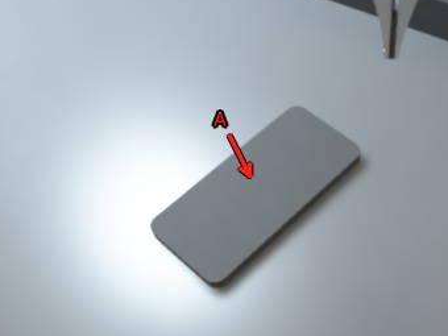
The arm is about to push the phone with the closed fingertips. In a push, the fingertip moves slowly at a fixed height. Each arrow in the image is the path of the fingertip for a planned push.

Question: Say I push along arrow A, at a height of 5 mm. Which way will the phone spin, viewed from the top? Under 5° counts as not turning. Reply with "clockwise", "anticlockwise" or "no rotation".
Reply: no rotation
